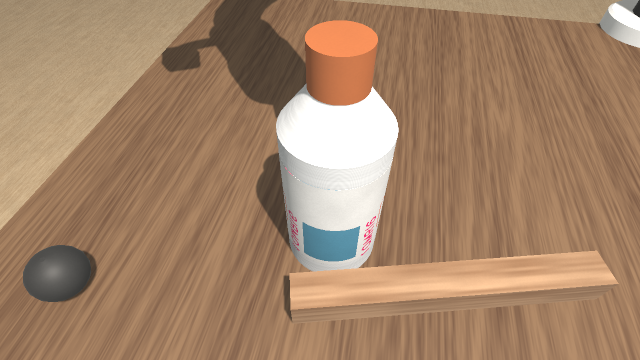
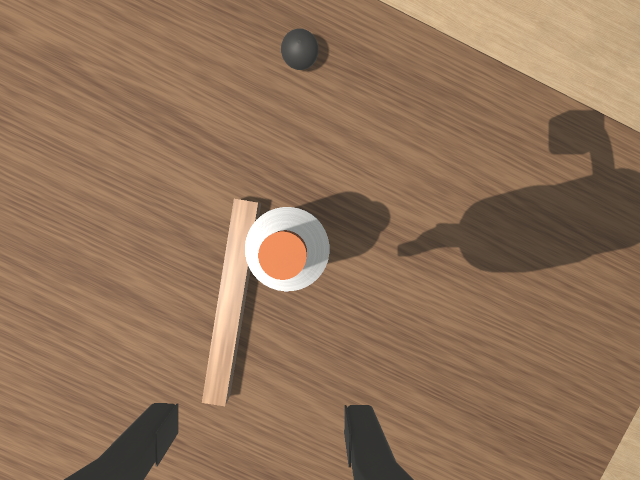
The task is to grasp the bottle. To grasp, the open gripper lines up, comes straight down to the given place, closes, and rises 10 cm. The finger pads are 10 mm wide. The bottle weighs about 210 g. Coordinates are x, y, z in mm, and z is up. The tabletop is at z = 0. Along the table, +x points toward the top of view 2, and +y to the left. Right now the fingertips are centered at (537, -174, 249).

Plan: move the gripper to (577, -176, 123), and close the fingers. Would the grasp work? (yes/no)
yes

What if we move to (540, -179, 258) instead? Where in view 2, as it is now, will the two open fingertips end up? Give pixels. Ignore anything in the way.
(184, 423) and (363, 424)
